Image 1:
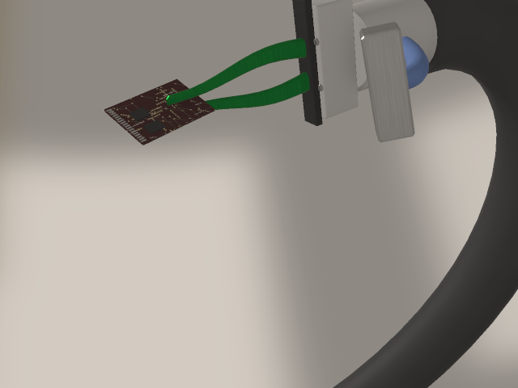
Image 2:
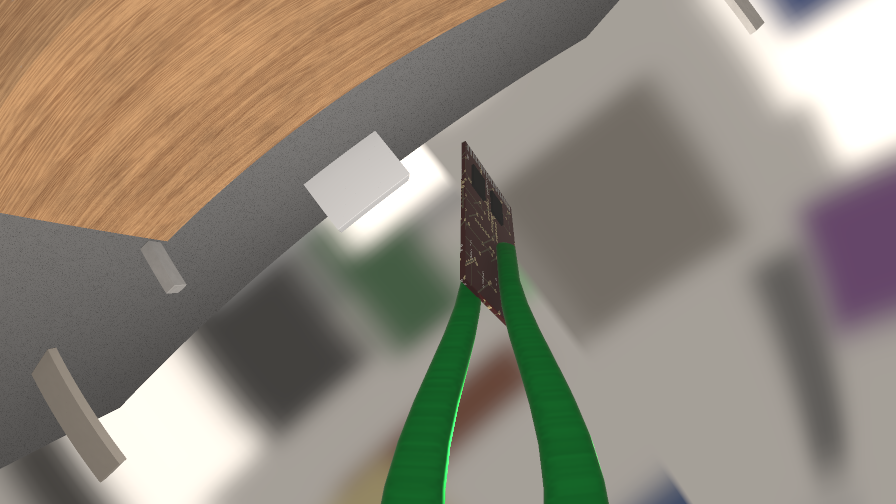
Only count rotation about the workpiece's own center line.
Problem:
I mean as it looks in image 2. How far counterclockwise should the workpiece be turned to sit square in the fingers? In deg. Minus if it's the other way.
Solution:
-25
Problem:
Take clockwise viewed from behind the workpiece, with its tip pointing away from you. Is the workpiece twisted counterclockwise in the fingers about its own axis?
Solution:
yes
